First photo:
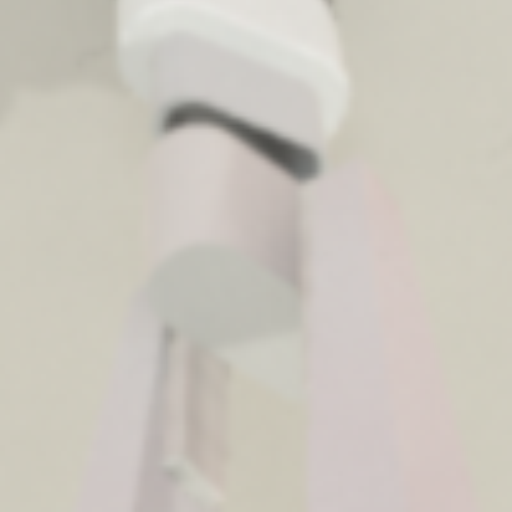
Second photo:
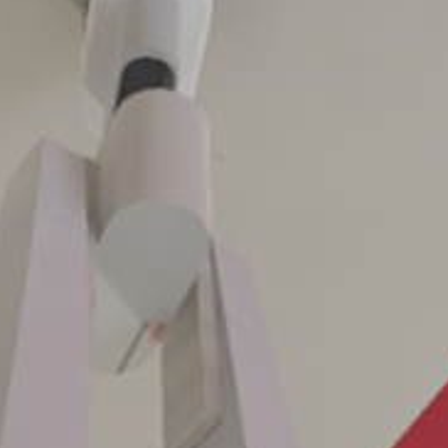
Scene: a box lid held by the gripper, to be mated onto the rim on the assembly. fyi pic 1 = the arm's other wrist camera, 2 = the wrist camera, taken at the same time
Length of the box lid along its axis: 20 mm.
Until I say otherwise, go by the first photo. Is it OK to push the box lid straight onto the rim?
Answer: No. Twist the box lid 12° counterclockwise, as seen from its rear end. Then slide it straight on.

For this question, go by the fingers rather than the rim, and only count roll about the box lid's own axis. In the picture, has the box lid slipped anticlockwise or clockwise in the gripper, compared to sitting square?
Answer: anticlockwise
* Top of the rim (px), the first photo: [241, 148]
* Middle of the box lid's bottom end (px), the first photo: [248, 203]
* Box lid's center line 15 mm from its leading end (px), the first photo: [258, 292]
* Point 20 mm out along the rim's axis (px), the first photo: [253, 258]
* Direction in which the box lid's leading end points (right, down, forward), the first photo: [-0.06, -0.56, 0.82]
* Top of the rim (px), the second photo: [139, 122]
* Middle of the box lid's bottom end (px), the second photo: [136, 174]
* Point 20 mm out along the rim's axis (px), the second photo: [133, 226]
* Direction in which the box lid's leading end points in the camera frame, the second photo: [0.04, -0.59, 0.81]
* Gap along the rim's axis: 10 mm
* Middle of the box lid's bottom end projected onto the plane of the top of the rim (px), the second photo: [139, 122]
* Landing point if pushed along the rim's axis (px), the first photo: [242, 148]
